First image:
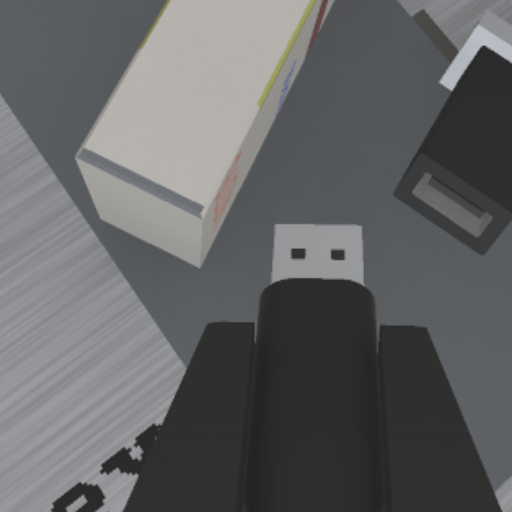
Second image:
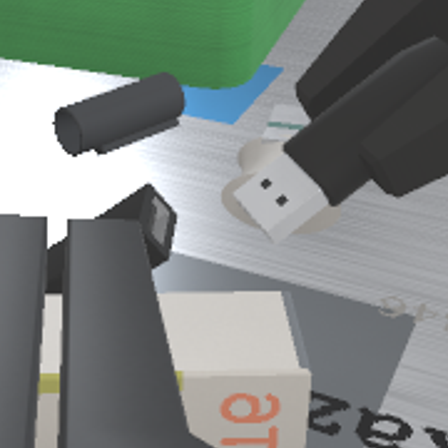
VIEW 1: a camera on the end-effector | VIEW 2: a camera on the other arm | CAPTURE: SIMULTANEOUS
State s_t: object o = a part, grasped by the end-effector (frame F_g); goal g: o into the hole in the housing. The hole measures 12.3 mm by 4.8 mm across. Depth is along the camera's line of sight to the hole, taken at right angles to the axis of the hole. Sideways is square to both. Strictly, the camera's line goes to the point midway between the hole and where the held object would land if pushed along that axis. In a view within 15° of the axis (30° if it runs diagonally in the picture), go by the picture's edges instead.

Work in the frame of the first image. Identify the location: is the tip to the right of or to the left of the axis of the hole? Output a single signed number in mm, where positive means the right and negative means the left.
-14.8

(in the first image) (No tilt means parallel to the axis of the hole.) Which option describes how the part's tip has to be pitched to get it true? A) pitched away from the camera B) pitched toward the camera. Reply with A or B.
A

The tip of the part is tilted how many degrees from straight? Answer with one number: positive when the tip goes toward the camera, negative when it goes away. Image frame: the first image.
+4.9°

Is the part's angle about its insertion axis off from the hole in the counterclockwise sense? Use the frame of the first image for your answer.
Yes.

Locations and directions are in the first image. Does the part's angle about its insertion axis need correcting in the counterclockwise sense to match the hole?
No.

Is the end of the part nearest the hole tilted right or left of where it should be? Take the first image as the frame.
left

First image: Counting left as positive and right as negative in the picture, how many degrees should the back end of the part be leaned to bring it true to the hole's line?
23.0°

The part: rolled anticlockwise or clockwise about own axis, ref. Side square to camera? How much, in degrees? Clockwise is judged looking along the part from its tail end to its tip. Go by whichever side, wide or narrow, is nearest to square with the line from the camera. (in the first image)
0.0 deg
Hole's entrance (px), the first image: (452,204)
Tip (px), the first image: (318,234)
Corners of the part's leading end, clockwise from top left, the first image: (275,222), (361,224), (360,247), (275,245)
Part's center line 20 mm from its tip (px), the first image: (316,355)
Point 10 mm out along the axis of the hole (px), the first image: (436,238)
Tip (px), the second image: (252,219)
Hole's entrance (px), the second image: (158,219)
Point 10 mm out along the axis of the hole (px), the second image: (199,194)
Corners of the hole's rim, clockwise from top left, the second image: (154,195), (169,212), (162,245), (146,228)
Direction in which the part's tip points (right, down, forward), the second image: [-0.78, 0.62, 0.01]
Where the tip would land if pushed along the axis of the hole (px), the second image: (161,274)
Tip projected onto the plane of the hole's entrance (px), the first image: (363,167)
